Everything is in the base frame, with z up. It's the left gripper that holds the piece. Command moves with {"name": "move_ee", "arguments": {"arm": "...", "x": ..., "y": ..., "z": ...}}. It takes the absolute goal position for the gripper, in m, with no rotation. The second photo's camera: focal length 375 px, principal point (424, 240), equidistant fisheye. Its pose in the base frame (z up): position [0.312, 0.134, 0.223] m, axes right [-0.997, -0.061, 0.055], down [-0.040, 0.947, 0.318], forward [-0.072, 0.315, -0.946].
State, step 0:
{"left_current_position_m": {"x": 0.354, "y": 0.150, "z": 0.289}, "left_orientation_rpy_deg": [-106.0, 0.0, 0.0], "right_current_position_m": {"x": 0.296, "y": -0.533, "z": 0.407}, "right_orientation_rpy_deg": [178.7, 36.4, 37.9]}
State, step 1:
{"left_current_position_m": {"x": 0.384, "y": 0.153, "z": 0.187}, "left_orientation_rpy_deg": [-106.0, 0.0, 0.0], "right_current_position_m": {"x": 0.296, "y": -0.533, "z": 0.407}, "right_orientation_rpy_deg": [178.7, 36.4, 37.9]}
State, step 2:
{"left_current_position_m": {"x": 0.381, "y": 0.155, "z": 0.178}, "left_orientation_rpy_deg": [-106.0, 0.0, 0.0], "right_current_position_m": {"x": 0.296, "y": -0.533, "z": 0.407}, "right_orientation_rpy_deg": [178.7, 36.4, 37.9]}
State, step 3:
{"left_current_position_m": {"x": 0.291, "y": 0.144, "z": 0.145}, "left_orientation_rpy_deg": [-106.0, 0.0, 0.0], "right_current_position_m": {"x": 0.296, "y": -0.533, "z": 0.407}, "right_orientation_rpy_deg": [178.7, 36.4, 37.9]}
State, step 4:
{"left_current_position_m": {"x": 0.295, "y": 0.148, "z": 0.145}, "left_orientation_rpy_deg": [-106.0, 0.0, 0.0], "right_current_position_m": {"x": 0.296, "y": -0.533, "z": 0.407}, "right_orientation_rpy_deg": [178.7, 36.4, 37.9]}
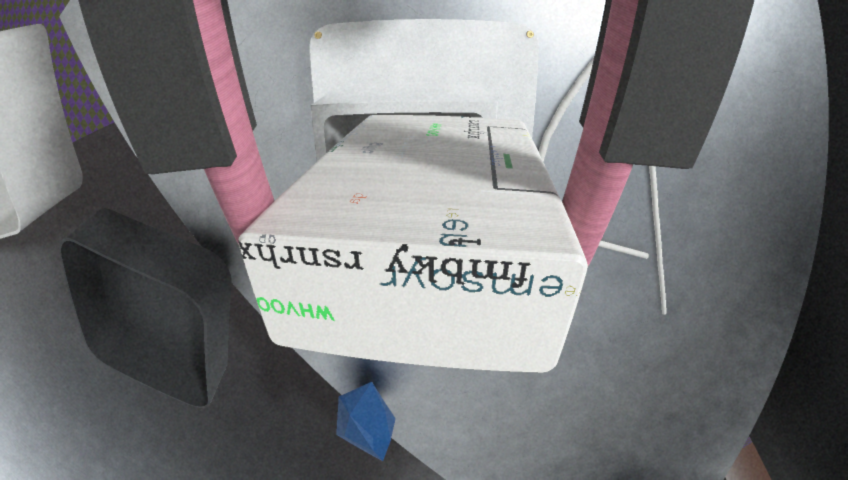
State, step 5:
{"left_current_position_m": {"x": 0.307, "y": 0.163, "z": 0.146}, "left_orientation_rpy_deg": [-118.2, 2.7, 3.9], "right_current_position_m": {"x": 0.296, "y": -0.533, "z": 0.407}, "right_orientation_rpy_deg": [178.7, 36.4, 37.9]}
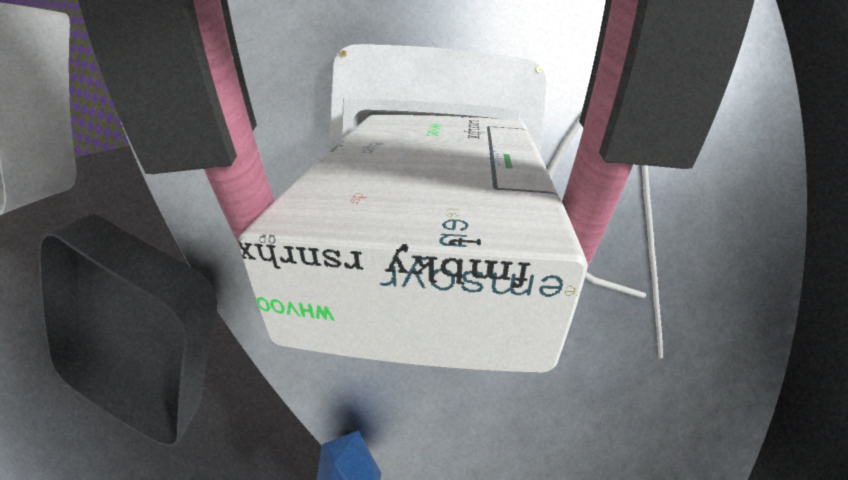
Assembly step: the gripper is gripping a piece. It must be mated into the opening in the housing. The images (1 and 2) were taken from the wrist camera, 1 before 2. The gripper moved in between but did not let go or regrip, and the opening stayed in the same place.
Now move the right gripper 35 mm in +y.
{"name": "move_ee", "arguments": {"arm": "right", "x": 0.296, "y": -0.498, "z": 0.407}}
